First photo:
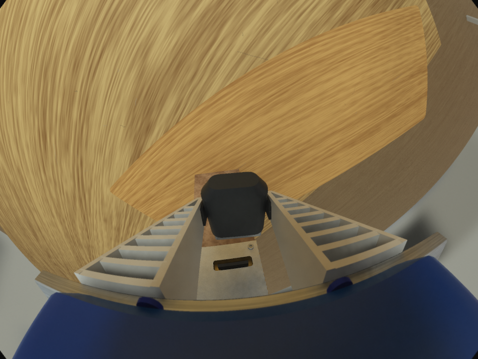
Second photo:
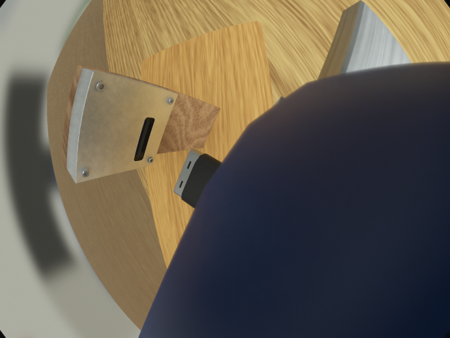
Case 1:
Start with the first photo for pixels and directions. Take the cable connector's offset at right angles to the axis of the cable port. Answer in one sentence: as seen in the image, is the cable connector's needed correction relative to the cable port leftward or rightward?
Its needed correction is leftward.
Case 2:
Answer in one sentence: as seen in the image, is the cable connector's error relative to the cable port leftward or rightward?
Its error is rightward.
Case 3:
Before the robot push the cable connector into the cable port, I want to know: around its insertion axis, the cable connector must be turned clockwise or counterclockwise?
Counterclockwise
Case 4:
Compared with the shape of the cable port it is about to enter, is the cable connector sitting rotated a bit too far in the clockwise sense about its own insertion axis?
Yes
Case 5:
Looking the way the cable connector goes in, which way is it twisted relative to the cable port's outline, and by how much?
Clockwise, 3°
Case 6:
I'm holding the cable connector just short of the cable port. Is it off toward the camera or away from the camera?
It's off away from the camera.
